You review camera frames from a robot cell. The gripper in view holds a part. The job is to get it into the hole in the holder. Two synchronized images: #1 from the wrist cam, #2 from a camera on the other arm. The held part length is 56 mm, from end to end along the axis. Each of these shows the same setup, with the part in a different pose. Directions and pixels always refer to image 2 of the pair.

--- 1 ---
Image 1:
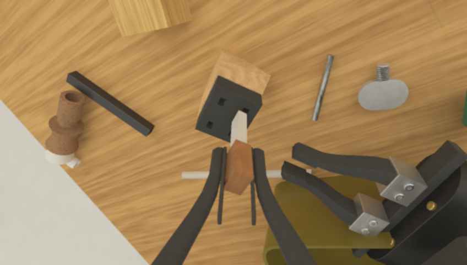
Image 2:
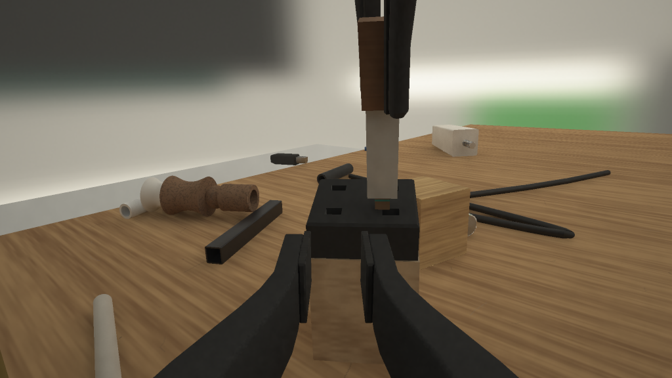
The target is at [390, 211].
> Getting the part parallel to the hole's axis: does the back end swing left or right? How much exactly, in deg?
0°
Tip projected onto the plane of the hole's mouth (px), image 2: [382, 207]
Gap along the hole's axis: 0.2 mm

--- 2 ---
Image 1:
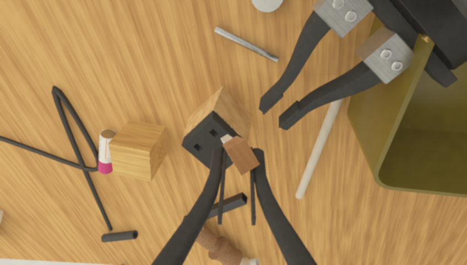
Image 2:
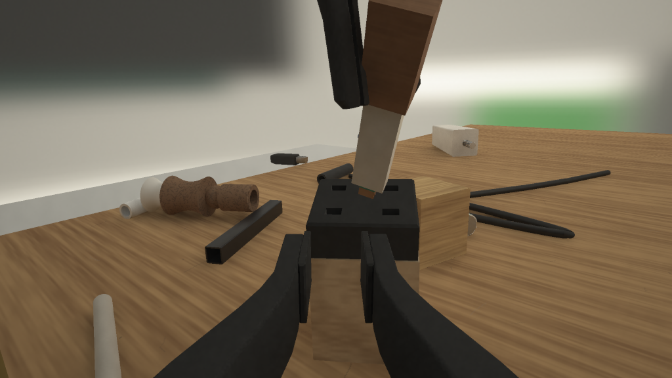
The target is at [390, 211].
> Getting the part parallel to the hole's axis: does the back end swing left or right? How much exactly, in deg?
9° left
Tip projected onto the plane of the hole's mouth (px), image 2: [367, 220]
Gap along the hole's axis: 9.7 mm

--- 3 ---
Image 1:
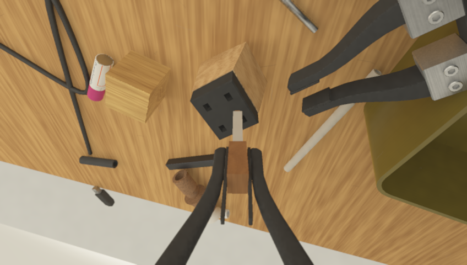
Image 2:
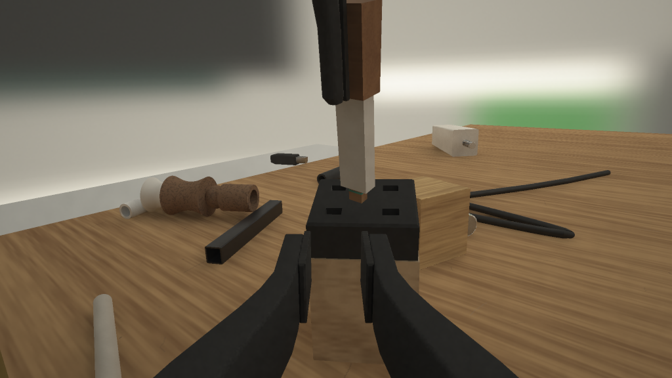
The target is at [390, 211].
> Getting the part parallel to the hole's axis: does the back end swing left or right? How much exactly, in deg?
0°
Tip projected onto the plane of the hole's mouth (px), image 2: [358, 212]
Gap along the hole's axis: 4.9 mm

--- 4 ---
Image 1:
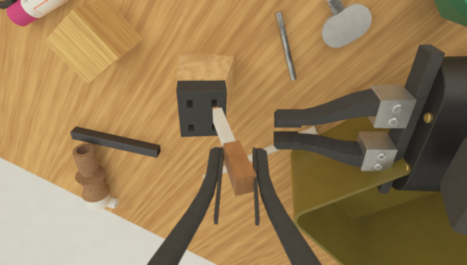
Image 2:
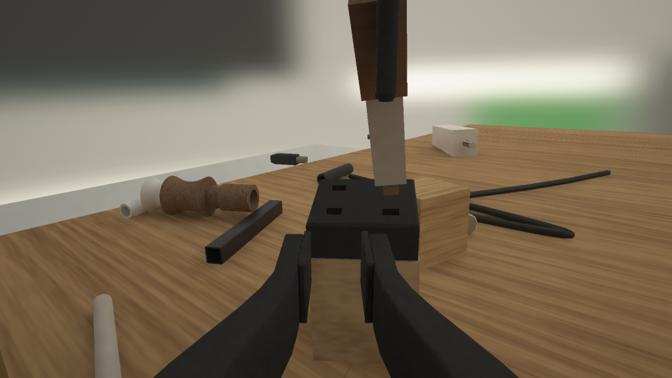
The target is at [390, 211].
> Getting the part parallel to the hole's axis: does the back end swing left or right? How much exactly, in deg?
4° right
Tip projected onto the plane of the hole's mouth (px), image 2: [390, 211]
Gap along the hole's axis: 7.3 mm
